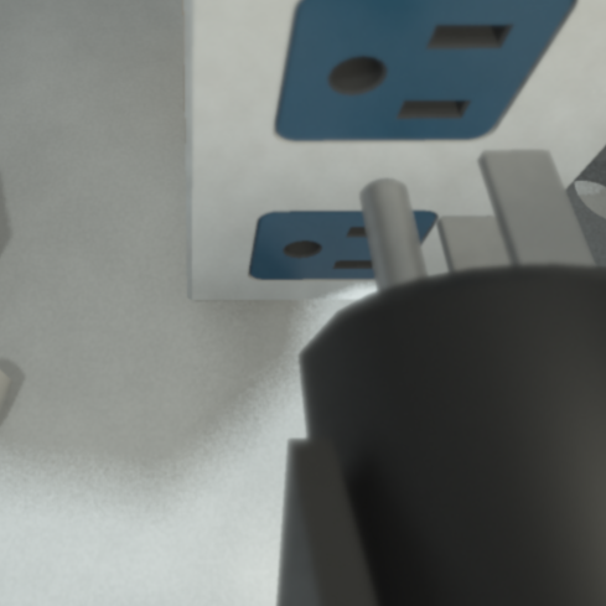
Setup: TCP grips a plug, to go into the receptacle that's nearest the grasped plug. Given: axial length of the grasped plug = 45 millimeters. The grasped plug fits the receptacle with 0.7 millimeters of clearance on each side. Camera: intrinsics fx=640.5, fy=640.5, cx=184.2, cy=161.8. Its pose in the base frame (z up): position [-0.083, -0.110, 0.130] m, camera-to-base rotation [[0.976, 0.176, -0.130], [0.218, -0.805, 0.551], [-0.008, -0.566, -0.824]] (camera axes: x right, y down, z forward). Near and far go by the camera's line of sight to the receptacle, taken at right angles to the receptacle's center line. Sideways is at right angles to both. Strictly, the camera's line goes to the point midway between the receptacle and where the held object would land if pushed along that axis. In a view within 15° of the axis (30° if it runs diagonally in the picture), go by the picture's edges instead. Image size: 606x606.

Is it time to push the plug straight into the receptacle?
Yes. It's lined up and straight, so guide it straight in.

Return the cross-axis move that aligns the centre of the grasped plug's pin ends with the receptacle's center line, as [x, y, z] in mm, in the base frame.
[-0.2, 0.0, 0.0]

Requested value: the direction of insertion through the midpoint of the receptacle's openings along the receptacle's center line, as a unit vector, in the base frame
[-0.22, 0.98, 0.00]

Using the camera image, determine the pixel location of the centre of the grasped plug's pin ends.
(438, 188)

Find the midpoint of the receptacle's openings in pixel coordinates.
(406, 76)

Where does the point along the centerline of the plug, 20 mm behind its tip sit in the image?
(490, 381)

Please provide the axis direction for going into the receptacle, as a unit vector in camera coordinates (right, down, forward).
[0.00, -0.82, 0.57]

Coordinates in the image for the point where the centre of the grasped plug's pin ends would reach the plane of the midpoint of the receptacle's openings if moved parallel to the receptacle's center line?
(408, 76)

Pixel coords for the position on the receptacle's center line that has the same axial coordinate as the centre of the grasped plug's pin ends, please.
(436, 187)

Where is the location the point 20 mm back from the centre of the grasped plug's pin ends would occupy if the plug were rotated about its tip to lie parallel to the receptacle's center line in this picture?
(489, 381)
